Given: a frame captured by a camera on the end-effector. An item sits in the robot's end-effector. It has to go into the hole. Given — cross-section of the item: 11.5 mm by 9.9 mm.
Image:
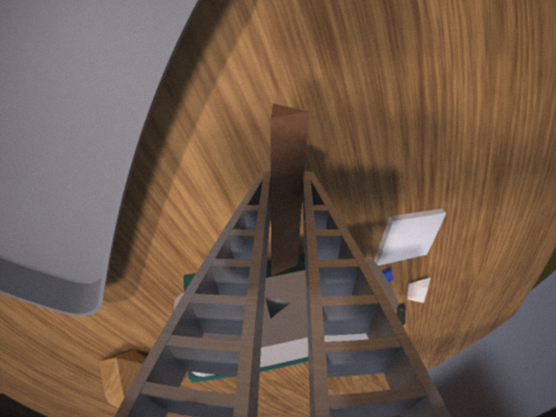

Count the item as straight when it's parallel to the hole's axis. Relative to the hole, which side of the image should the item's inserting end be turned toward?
Right
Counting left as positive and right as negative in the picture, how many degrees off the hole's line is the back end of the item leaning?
-2.1°
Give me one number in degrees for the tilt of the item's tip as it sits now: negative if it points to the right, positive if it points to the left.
+2.1°
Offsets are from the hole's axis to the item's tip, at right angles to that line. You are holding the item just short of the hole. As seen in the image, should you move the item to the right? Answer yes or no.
No
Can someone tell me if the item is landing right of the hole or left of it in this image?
It's landing right of it.
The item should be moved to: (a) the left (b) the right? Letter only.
a
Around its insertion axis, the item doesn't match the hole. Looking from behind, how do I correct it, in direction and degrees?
Counter-clockwise by 14.8°
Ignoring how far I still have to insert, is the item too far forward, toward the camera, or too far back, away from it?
It's too far forward.
